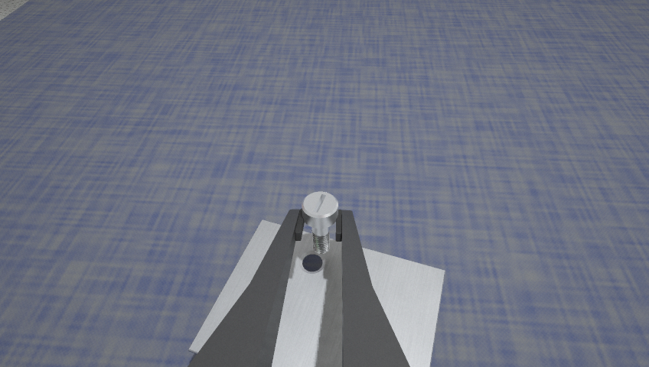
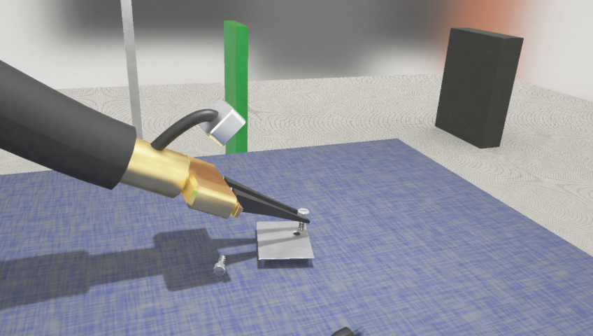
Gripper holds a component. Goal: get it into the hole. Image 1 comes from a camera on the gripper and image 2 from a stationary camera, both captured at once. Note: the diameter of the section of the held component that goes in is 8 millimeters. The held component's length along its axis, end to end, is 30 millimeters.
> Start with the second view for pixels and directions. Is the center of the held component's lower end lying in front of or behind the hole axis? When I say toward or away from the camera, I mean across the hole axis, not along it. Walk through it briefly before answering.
The second view: tip at (301, 230), hole at (296, 233)
The first view: tip at (321, 247), hole at (312, 261)
Let g be the gap along the axis, d the offset away from the second view's camera, and s the offset to the right in the second view
s ≈ 5.6 mm
In the second view it looks 4.0 mm out along the axis: 0.86 g + 0.51 d = 4.0
In the first view it looks 4.7 mm across the axis (right is positive): -0.84 d + 0.54 s = 4.7
Solving: g = 5.8 mm, d = -2.0 mm
=> In front
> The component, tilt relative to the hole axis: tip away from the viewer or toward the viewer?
Toward
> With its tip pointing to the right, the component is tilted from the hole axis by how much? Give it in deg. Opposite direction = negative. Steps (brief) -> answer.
Tip at (301, 230)
20 mm back along its center line: (302, 217)
If it were straight, that would be at (301, 217)
The difference has a component of 1.0 px to the right
At about 0.75 px/mm, that's 1.0 / 0.75 = 1.3 mm
Its top leans asin(1.3 / 20) = 4° that way, so its tip points to the left
=> -4
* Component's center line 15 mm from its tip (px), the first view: (320, 226)
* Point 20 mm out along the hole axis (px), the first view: (310, 237)
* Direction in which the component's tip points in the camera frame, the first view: [0.01, 0.73, 0.69]
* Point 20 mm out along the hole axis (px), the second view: (297, 220)
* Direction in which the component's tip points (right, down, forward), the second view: [-0.11, 0.93, 0.36]
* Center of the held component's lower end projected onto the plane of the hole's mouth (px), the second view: (300, 234)
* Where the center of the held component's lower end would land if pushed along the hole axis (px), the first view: (321, 254)
